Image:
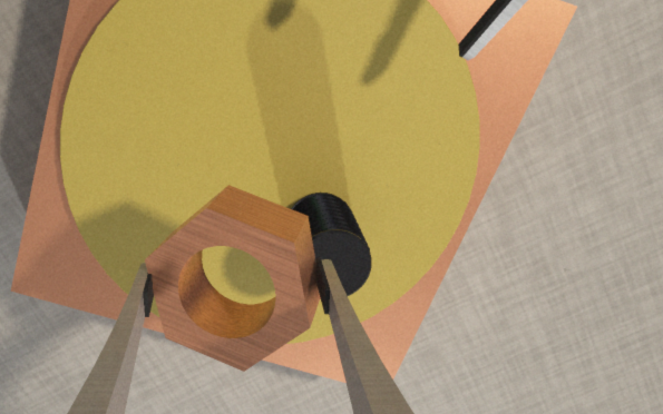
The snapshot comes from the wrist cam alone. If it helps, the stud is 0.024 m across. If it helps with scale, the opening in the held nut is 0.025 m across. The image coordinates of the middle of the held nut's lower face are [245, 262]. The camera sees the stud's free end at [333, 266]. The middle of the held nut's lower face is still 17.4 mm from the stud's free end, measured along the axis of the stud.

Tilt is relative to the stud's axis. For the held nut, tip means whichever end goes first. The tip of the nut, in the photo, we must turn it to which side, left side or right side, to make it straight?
left

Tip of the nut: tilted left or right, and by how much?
Right by 14°

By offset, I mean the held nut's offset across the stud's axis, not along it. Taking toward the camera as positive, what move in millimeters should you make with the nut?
-14.5 mm

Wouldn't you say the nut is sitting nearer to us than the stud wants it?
Yes

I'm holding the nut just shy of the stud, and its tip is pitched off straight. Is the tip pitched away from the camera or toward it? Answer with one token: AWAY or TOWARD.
AWAY

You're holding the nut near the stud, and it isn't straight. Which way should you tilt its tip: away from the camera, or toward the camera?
toward

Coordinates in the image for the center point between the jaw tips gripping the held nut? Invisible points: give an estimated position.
[235, 270]

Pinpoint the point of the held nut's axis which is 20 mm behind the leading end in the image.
[226, 292]

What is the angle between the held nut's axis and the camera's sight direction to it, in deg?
26°

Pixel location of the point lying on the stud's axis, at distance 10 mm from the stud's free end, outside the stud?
[338, 280]

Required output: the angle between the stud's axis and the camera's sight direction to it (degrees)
26°

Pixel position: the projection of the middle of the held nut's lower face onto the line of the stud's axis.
[342, 292]

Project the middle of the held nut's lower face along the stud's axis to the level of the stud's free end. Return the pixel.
[244, 238]
